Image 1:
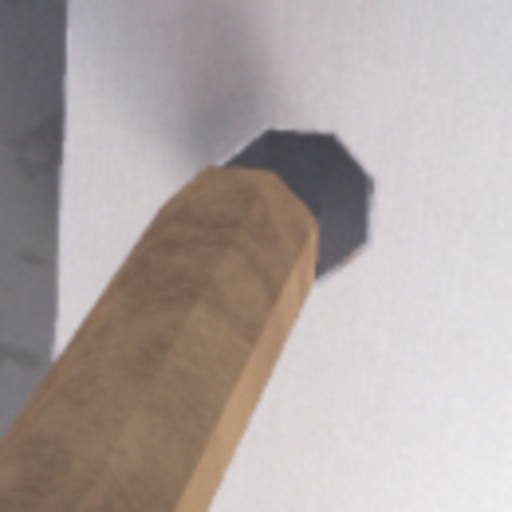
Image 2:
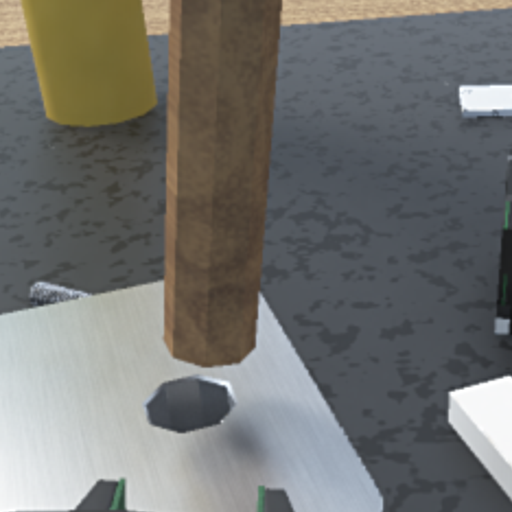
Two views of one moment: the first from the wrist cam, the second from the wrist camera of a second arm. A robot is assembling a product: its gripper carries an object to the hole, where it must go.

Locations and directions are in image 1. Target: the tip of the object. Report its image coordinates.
[238, 243]
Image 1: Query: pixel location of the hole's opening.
[293, 207]
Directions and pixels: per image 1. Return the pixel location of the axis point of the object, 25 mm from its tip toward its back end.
[180, 344]
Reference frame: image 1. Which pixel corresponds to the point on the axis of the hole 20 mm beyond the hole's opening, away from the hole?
[289, 281]
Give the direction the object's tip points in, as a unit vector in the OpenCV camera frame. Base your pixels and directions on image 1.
[0.23, -0.45, 0.87]
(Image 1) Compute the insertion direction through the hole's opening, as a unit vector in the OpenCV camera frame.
[0.06, -0.46, 0.89]
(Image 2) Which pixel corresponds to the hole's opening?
[189, 402]
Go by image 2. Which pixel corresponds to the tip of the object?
[209, 344]
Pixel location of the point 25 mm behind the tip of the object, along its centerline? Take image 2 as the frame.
[215, 220]
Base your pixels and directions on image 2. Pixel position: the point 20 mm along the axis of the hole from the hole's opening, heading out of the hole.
[175, 315]
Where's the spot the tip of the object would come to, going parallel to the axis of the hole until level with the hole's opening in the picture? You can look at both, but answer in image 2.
[217, 397]
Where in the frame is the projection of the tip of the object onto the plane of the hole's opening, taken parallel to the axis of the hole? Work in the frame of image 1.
[243, 198]
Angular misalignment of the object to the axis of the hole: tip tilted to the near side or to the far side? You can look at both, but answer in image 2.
Near side
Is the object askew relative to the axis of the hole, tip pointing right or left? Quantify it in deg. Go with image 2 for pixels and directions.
9° left
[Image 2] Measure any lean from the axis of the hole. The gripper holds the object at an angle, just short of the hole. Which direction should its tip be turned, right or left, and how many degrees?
Right, 9 degrees
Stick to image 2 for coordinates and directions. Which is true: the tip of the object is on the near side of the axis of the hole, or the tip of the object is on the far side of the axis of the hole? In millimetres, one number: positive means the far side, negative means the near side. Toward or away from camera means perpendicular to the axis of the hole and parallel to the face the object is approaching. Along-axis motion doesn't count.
+0.3
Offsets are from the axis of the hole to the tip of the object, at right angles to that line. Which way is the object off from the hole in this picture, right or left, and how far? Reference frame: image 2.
Right, 5.4 mm
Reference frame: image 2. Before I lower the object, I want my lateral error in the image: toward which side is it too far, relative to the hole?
The right.
